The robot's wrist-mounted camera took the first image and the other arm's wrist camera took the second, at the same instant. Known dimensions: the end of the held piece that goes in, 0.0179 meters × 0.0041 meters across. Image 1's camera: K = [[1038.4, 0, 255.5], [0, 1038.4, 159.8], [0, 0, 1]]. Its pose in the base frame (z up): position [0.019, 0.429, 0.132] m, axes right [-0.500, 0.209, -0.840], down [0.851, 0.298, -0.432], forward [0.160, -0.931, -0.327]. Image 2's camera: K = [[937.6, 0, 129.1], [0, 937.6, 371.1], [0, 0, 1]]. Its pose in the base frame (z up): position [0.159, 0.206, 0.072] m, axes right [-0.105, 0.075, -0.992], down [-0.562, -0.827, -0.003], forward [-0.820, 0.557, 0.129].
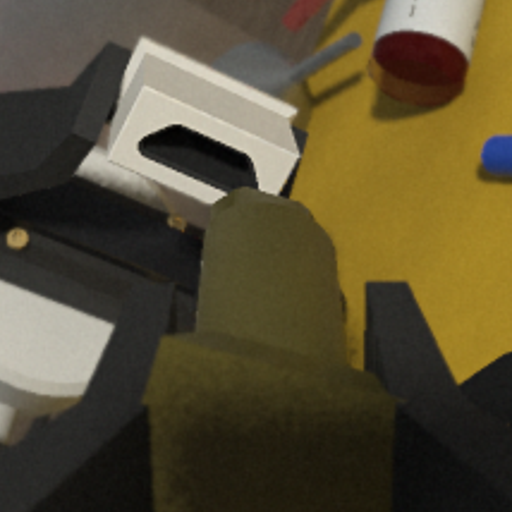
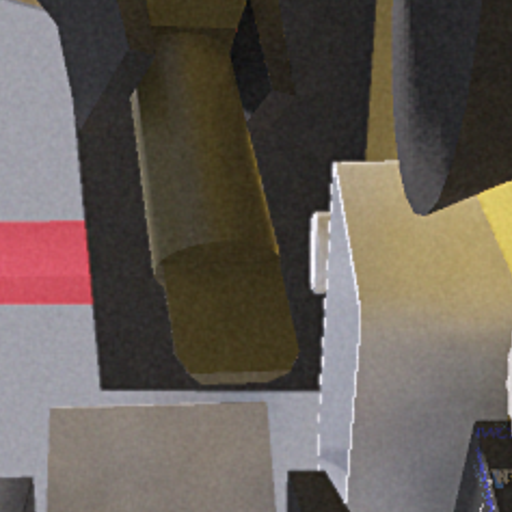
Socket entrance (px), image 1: (204, 159)
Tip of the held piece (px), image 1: (269, 203)
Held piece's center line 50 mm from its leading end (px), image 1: (271, 366)
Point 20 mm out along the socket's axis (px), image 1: (209, 211)
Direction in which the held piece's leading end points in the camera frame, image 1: [0.01, -0.33, 0.95]
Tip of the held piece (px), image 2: (238, 377)
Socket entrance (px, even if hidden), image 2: (158, 424)
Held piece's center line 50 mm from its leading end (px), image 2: (186, 106)
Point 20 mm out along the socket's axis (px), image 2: (154, 298)
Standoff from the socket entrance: 7 mm
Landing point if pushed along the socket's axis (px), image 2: (241, 422)
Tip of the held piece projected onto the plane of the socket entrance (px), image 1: (265, 186)

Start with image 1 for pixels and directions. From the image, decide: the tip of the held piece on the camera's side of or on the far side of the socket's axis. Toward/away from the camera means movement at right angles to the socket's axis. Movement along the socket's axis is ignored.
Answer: Far side

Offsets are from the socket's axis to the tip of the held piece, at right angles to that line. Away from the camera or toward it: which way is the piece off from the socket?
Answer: away

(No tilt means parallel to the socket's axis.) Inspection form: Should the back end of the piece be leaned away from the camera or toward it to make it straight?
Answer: The back end should be leaned 4° away from the camera.

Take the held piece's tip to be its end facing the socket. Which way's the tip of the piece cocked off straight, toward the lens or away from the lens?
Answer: Away

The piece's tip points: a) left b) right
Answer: b

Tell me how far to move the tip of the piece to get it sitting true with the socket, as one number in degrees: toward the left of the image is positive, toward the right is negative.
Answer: 5°

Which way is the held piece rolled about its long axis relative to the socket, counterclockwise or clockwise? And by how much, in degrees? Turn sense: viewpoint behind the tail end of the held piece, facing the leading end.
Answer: Counterclockwise, 10 degrees

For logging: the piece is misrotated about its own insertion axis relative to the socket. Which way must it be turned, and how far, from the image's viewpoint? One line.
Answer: clockwise 10 degrees
